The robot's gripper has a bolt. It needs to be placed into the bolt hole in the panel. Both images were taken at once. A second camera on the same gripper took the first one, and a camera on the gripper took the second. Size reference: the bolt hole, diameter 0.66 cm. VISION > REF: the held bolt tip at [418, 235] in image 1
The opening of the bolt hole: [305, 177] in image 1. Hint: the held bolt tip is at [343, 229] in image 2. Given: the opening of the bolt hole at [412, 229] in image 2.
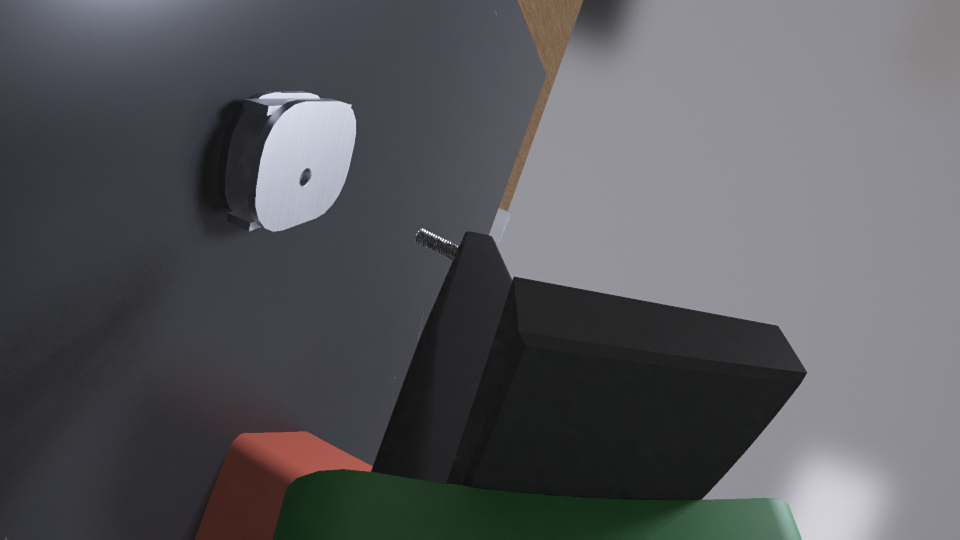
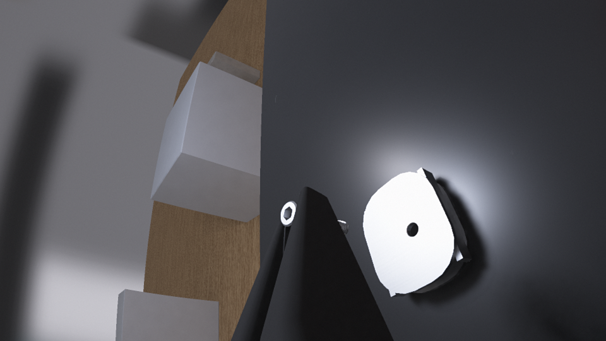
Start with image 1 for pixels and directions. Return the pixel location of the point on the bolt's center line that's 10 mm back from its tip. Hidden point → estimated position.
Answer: [447, 249]

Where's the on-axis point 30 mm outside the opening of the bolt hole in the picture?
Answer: [376, 204]

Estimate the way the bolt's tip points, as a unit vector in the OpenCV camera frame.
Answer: [-0.89, -0.43, 0.15]

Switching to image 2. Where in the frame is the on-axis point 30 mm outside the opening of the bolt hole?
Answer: [371, 219]

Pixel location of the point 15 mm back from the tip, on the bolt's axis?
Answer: [312, 220]

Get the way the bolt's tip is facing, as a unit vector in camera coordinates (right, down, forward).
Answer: [0.74, 0.30, 0.60]

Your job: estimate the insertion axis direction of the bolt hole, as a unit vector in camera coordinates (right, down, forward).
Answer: [0.79, 0.27, 0.55]

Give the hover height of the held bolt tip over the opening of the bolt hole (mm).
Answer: 50.3

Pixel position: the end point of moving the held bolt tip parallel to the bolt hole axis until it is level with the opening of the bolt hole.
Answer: [421, 244]

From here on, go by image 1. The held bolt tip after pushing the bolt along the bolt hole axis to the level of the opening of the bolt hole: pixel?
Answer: [289, 185]

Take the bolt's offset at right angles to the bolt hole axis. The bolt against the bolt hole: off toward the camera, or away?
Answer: toward the camera

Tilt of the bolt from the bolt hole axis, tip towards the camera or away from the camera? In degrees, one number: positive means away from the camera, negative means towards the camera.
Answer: -1

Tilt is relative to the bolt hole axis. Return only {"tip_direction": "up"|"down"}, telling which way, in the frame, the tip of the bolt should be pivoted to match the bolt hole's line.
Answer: {"tip_direction": "down"}

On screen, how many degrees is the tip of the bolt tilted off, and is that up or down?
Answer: 4°, up

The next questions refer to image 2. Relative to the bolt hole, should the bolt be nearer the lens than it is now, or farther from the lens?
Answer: Farther
